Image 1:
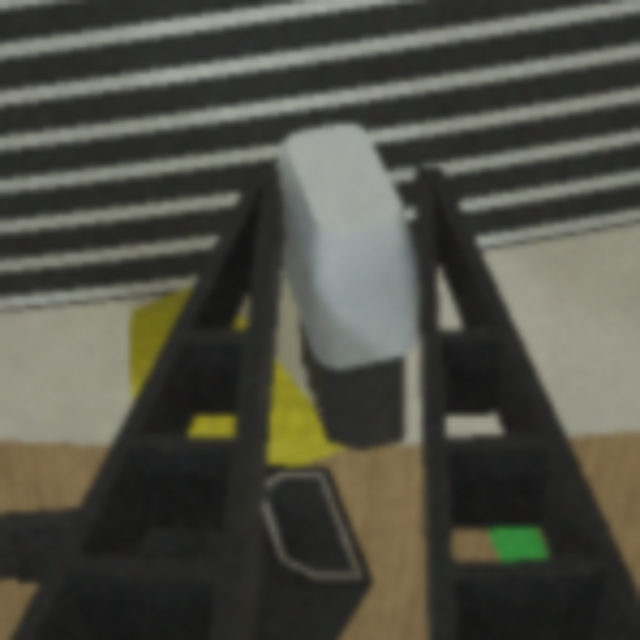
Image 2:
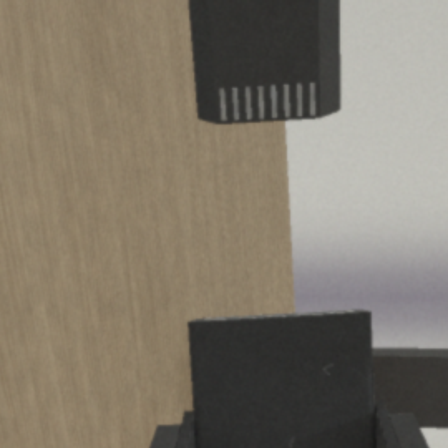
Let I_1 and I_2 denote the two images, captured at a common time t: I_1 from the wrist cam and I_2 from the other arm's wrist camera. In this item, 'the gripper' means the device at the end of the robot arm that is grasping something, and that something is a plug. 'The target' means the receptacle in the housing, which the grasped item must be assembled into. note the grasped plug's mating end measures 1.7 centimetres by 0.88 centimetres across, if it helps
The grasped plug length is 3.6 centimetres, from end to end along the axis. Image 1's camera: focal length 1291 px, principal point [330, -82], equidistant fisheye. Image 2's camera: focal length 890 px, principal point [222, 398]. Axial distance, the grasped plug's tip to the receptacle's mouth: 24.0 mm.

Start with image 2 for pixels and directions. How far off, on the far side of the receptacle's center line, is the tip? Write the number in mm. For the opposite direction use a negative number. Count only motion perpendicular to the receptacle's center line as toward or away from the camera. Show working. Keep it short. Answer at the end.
Image 2: tip at [268, 114], receptacle at [278, 315]
Image 1: tip at [349, 400], receptacle at [305, 524]
Let g be the gap along the axis, d the offset away from image 2's camera, and s the offset to the right in image 2
s ≈ 0.0 mm
In image 2 it looks 23.9 mm out along the axis: 1.0 g + 0.03 d = 23.9
In image 1 it looks -2.1 mm across the axis (right is positive): 0.82 d + 0.58 s = -2.1
Solving: g = 24.0 mm, d = -2.6 mm
=> -2.6

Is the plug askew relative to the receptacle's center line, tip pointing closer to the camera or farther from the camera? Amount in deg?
22 degrees farther
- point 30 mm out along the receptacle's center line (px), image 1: [385, 366]
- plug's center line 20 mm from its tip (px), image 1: [345, 283]
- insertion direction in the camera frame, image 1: [-0.33, 0.88, 0.33]
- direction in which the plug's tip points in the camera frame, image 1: [0.03, 0.89, 0.46]
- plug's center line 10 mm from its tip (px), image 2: [264, 24]
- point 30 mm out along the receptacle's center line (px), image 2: [266, 67]
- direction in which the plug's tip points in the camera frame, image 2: [0.07, 0.88, 0.48]
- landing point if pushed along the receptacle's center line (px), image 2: [278, 315]
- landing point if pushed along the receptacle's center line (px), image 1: [287, 524]

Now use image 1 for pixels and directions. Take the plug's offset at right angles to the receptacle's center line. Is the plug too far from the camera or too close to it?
Too close to the camera, by 1.5 mm.

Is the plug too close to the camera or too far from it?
Too close
